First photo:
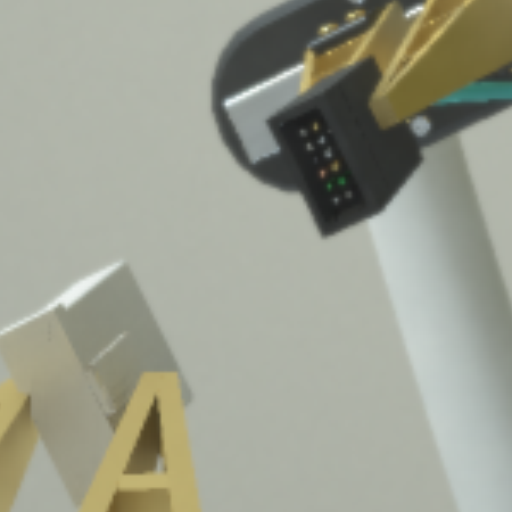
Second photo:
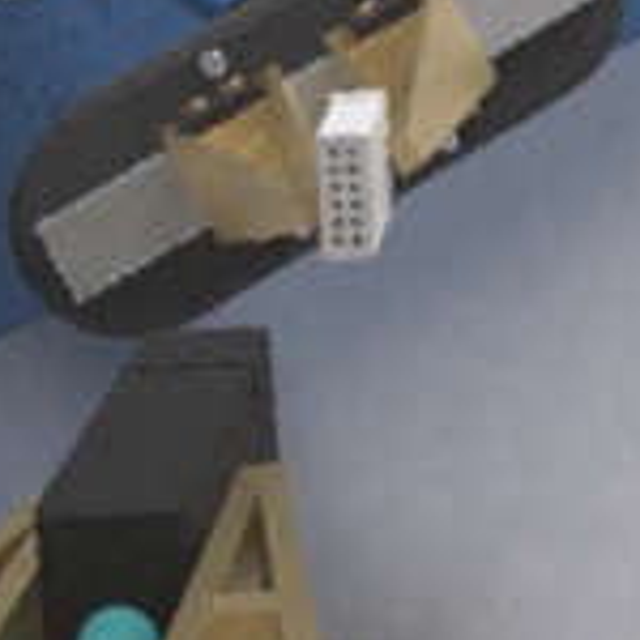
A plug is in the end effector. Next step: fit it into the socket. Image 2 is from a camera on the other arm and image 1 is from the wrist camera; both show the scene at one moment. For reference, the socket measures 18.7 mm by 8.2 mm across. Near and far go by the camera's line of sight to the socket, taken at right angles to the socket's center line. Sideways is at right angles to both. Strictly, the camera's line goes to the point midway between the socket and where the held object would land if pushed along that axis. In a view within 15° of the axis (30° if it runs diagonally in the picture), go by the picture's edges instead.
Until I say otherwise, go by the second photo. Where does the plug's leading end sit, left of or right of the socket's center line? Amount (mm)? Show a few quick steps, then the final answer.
Leading end at (345, 196), socket at (217, 440)
Gap along the axis ≈ 68.6 mm
Pushed straight in, it lands at (234, 440)
Its miss has a component of 16.0 px right
Scale that way ≈ 10.47 px/mm
Offset = 16.0 / 10.47 = 1.5 mm
=> 1.5 mm right
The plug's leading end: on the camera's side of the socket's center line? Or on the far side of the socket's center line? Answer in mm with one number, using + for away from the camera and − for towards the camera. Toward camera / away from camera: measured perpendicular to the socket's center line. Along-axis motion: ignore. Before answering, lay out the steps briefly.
The second photo: leading end at (345, 196), socket at (217, 440)
The first photo: leading end at (135, 340), socket at (322, 166)
Let g be the gap along the axis, d the offset away from the second photo's camera, and s the offset to the right in the second photo
s ≈ 1.5 mm
In the second photo it looks 34.4 mm out along the axis: 0.49 g - 0.87 d + 0.01 s = 34.4
In the first photo it looks -0.4 mm across the axis (down is positive): 0.98 d + 0.19 s = -0.4
Solving: g = 68.9 mm, d = -0.7 mm
=> -0.7
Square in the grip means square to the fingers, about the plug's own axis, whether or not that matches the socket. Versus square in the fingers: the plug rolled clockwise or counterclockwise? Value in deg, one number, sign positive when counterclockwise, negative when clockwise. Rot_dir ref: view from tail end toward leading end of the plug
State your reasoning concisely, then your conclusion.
Across its leading end, its midline runs from (318, 197) to (372, 195)
Square in the fingers, that would run from (321, 209) to (369, 184)
So it's rolled about 26° counterclockwise
=> 26
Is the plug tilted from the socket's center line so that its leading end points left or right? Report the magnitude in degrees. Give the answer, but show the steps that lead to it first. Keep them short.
Leading end at (345, 196)
10 mm back along its center line: (355, 173)
If it were straight, that would be at (356, 173)
The difference has a component of 0.9 px left
At about 6.97 px/mm, that's 0.9 / 6.97 = 0.1 mm
Its tail end leans asin(0.1 / 10) = 1° that way, so its leading end points right
=> 1 deg right
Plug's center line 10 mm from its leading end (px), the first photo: (96, 377)
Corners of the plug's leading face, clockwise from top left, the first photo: (75, 283), (126, 258), (196, 398), (144, 422)
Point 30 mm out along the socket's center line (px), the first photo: (261, 225)
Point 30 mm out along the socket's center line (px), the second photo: (278, 311)
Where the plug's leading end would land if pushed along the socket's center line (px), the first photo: (314, 170)
